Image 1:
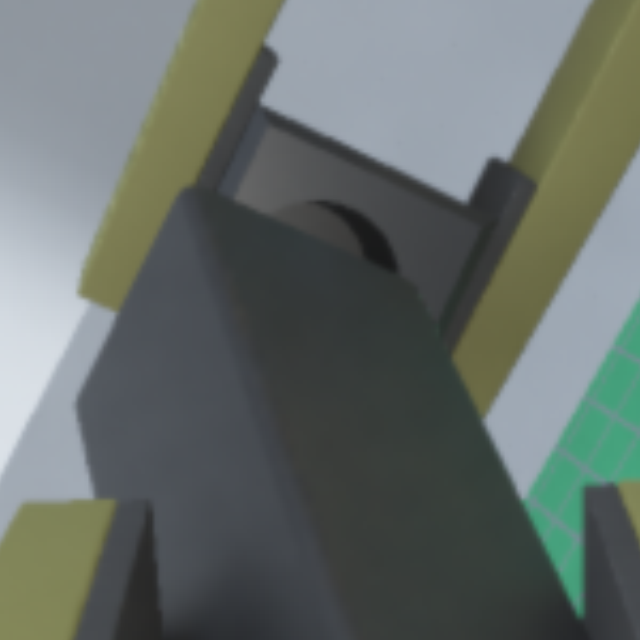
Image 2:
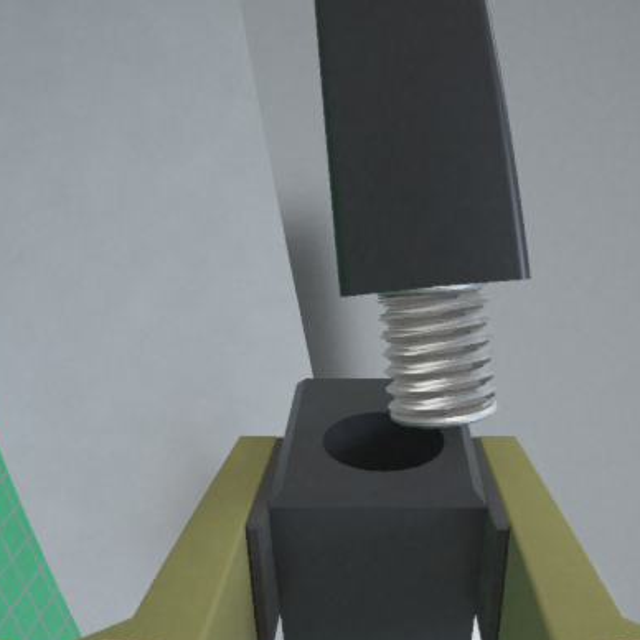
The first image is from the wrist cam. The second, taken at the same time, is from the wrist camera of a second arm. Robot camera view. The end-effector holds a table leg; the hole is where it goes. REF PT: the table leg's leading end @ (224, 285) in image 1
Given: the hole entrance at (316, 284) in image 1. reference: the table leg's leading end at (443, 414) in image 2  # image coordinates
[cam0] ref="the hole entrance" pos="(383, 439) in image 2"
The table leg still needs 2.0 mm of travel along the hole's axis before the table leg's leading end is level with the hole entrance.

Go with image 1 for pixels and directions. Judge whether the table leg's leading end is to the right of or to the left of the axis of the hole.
Left
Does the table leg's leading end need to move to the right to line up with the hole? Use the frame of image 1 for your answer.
Yes
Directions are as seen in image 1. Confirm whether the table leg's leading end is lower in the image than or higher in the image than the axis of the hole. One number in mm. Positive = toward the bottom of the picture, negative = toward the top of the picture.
-0.2
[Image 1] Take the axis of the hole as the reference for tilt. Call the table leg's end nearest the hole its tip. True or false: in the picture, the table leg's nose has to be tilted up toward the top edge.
False
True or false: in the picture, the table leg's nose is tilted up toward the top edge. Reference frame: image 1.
True
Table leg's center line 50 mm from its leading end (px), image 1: (295, 492)
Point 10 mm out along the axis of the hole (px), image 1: (332, 290)
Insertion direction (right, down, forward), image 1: [-0.16, -0.22, 0.96]
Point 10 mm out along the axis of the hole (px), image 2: (383, 374)
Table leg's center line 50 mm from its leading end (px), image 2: (405, 66)
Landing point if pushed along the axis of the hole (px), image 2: (443, 426)
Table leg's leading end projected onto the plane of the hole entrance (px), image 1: (222, 284)
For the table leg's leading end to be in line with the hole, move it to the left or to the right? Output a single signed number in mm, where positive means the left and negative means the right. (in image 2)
+8.4
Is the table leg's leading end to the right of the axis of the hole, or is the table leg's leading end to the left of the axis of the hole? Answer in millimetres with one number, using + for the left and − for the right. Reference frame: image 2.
-8.4
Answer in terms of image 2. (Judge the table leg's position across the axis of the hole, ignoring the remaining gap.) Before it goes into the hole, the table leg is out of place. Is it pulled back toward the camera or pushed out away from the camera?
Pushed out
